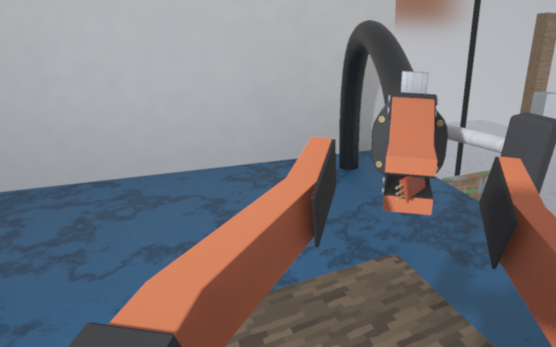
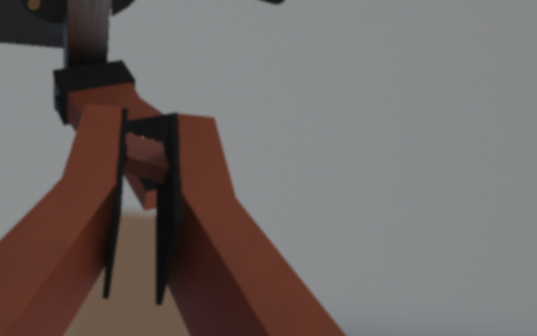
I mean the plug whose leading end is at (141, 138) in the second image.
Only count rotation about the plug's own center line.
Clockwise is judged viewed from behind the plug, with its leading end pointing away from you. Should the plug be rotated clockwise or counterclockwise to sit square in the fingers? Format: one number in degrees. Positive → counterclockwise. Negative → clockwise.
10
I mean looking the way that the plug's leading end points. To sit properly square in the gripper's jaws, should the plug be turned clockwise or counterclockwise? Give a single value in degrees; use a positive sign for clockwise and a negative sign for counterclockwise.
-10
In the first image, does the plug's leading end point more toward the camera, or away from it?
Toward
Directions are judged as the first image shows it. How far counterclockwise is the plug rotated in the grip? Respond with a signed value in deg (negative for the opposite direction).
10
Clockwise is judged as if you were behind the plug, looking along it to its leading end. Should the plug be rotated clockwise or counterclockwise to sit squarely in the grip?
Counterclockwise
